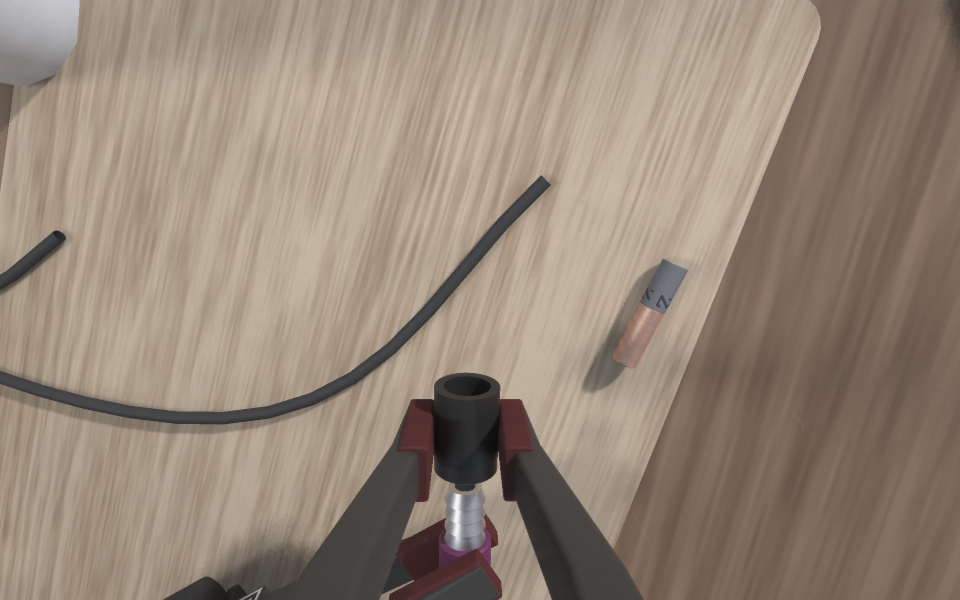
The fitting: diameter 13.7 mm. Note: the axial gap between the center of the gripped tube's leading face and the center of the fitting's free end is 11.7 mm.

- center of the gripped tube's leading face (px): (465, 467)
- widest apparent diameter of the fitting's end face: 32 px
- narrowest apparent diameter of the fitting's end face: 18 px
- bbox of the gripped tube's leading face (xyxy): [433, 450, 497, 485]
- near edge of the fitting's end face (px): (465, 495)
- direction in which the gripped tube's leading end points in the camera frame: [-0.02, 0.96, 0.28]
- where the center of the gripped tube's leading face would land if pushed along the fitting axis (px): (465, 500)

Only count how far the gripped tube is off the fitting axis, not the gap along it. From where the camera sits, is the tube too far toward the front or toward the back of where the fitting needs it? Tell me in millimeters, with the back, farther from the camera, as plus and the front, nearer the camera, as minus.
-8 mm

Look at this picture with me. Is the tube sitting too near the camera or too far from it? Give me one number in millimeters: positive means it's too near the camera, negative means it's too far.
+8 mm

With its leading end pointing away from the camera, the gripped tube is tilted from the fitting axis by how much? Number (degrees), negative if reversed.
1
